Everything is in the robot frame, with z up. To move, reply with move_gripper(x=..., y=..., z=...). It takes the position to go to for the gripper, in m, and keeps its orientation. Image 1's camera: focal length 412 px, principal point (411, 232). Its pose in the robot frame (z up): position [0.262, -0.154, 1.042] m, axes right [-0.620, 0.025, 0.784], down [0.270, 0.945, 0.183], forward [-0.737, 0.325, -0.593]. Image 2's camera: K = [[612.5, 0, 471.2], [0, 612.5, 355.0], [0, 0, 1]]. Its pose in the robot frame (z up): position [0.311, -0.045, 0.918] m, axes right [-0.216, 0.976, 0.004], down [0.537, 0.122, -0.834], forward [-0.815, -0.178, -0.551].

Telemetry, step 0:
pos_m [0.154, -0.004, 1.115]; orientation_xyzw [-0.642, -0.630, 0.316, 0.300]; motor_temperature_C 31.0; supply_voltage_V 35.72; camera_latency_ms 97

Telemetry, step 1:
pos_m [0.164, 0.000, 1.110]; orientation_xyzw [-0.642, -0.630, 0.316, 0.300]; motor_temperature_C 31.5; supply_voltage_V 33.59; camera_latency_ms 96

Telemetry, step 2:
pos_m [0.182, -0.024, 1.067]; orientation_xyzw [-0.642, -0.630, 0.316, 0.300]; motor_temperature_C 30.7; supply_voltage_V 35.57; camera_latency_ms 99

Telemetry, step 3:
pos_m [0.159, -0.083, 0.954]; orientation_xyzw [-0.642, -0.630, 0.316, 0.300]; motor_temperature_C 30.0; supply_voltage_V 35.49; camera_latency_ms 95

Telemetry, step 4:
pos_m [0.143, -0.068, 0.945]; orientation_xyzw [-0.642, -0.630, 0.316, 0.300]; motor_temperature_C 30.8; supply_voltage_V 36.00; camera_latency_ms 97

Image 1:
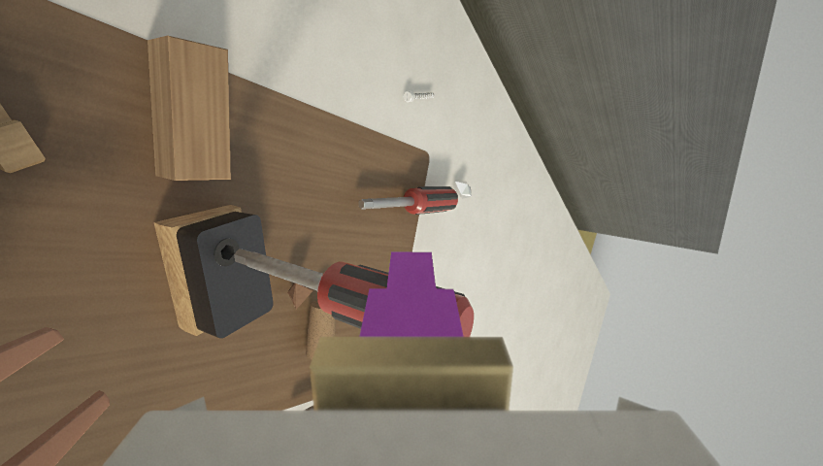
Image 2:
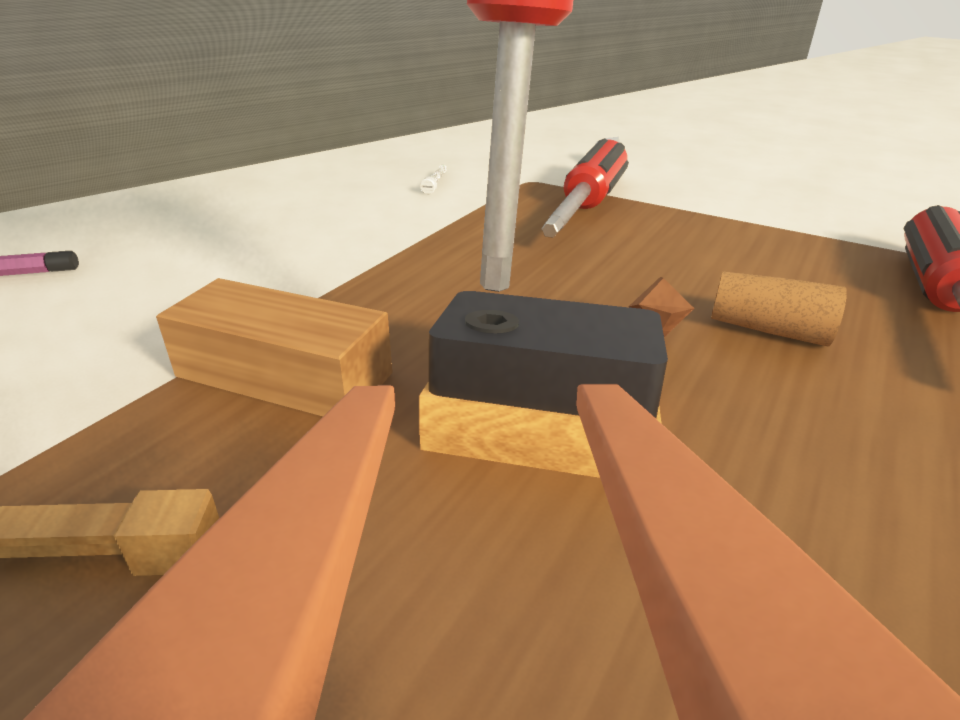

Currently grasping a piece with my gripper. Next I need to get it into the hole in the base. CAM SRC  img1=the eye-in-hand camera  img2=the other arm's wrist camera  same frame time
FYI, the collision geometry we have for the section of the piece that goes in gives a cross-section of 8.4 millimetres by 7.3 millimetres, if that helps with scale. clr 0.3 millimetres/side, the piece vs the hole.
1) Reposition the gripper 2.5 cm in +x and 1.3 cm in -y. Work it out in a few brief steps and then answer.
Now at [0.143, -0.068, 0.945]
Move by [0.025, -0.013, 0.000]
x: 0.143 + 0.025 = 0.168
y: -0.068 - 0.013 = -0.081
z: 0.945 + 0.000 = 0.945
Answer: move_gripper(x=0.168, y=-0.081, z=0.945)

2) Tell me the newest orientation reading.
[-0.642, -0.630, 0.316, 0.300]

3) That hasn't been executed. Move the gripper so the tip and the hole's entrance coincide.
move_gripper(x=0.145, y=-0.068, z=0.935)
